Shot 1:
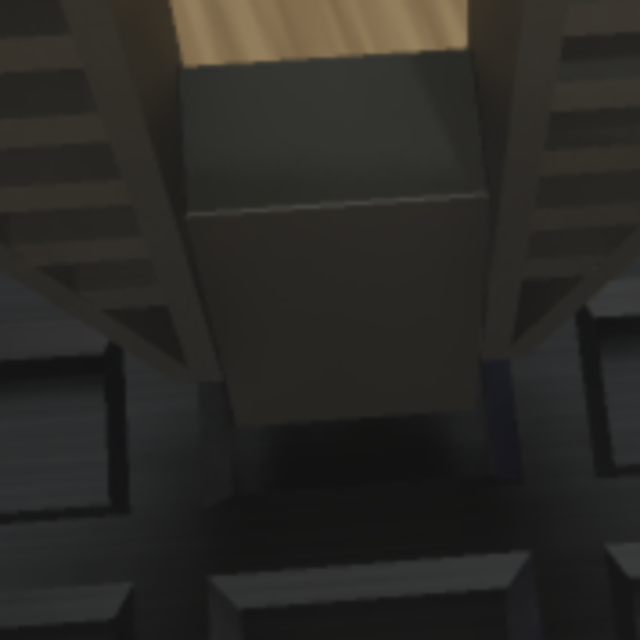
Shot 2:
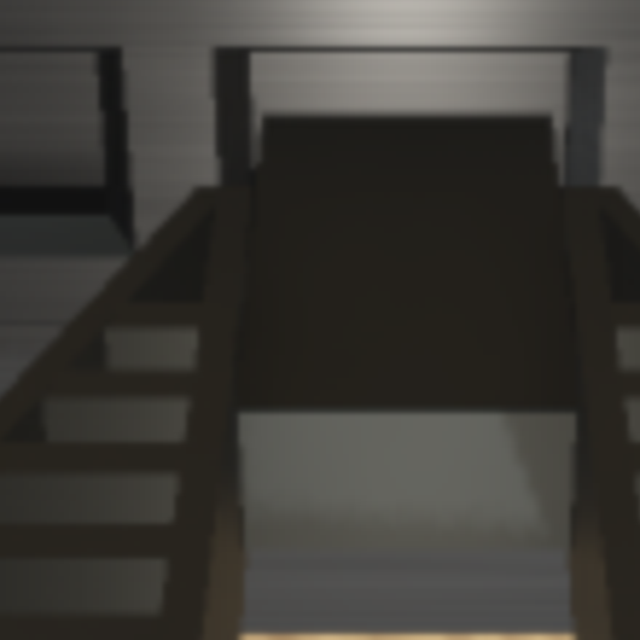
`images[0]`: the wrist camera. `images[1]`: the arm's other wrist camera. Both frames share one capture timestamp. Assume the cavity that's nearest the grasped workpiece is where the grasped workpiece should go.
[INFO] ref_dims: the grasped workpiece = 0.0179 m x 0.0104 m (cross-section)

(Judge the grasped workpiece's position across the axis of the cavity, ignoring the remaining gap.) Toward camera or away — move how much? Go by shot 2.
1 mm away from the camera.
